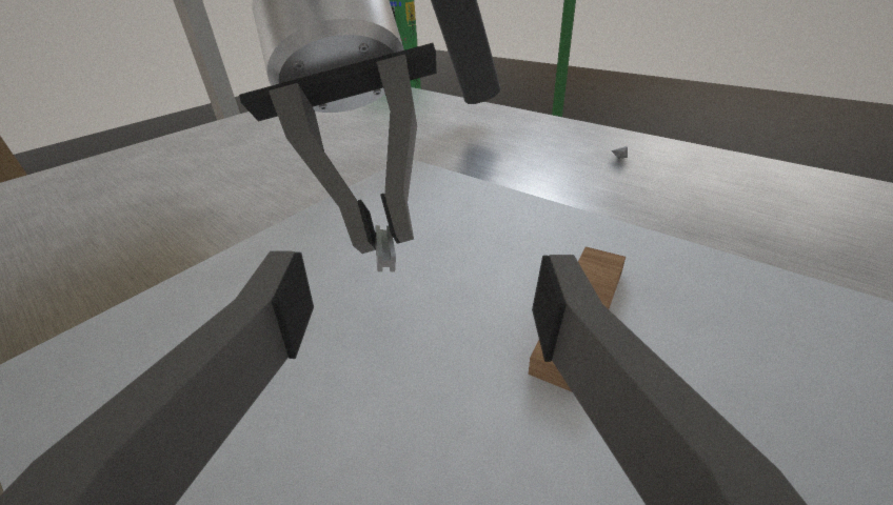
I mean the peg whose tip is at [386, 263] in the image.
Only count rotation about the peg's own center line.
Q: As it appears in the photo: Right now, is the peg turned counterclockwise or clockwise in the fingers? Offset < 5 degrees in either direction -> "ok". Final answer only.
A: clockwise
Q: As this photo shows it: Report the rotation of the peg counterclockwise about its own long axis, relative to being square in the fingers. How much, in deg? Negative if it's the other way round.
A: -20
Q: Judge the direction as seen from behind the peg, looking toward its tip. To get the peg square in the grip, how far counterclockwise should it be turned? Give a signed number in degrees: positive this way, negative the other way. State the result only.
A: -20
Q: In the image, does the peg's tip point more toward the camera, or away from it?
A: toward
